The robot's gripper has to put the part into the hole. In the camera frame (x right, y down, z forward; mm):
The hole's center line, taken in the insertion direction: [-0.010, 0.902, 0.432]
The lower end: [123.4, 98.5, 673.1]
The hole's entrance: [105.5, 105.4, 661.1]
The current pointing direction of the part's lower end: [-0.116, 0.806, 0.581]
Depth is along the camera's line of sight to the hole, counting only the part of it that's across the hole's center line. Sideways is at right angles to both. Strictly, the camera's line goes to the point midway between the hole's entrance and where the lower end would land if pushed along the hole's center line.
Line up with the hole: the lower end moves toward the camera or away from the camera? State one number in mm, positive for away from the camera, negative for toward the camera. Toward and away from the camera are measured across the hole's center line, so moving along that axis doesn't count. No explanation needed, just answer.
-17
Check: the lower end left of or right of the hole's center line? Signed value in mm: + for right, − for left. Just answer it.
15
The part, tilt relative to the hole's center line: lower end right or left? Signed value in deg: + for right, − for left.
-8.1
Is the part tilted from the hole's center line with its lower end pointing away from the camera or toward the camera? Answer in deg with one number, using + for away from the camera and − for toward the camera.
8.7
